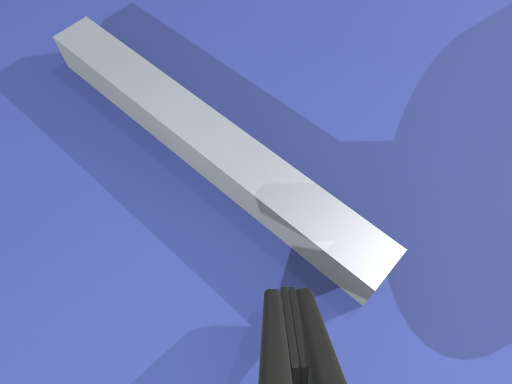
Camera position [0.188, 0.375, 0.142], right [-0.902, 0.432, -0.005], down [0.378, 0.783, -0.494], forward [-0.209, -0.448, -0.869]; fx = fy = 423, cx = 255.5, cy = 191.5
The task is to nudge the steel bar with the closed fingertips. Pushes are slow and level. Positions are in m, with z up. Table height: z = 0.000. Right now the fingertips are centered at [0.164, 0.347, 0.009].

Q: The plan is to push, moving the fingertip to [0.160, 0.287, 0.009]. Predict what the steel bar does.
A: It slides, and turns counterclockwise by about 10° (seen from above).

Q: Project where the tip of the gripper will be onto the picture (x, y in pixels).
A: [224, 156]
